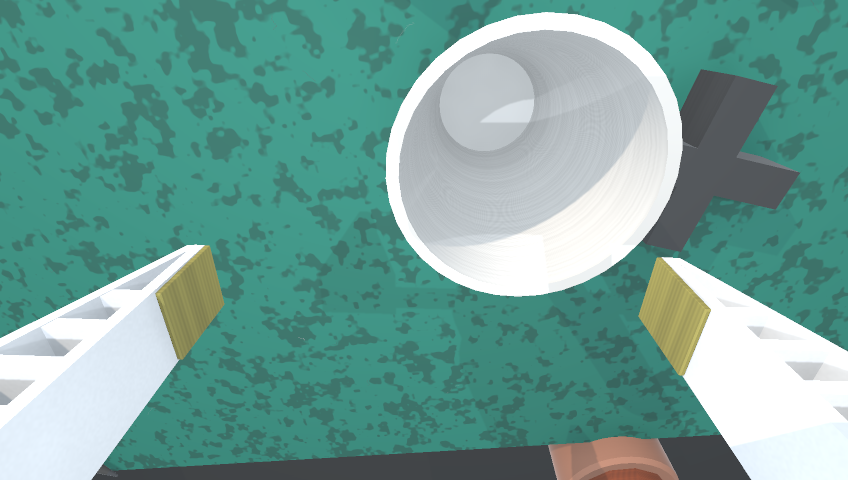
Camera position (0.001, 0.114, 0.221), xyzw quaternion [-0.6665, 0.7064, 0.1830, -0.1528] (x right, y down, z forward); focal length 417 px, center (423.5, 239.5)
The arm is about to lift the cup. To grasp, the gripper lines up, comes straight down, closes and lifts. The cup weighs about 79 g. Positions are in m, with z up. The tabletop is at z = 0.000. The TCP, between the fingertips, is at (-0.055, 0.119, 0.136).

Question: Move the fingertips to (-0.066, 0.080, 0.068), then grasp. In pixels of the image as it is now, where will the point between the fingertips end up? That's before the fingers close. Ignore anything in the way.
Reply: (532, 207)

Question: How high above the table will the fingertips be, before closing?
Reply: 0.068 m

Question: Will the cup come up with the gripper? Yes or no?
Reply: No

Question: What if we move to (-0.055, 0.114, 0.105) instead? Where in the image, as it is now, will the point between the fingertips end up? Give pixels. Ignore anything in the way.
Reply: (446, 226)
